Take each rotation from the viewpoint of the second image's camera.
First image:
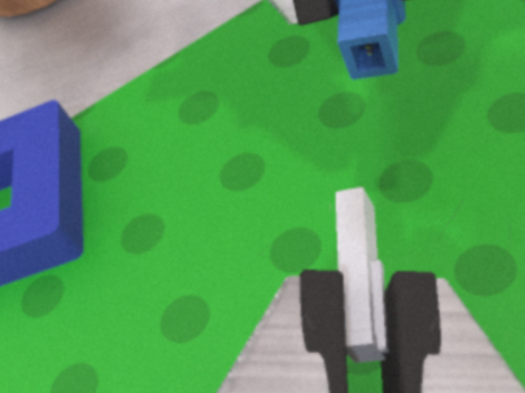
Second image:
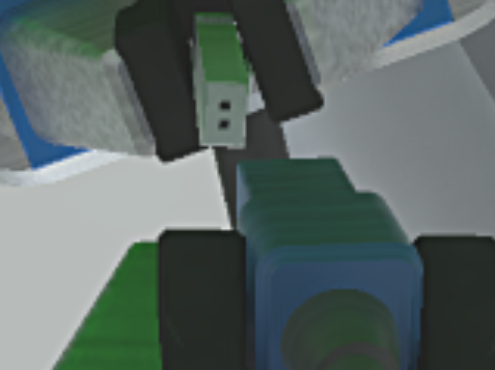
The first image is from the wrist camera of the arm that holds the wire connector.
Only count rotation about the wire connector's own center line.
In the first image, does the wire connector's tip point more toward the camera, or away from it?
Away
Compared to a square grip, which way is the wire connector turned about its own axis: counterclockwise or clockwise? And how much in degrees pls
23.2 deg clockwise
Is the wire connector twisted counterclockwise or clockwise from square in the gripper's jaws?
Clockwise
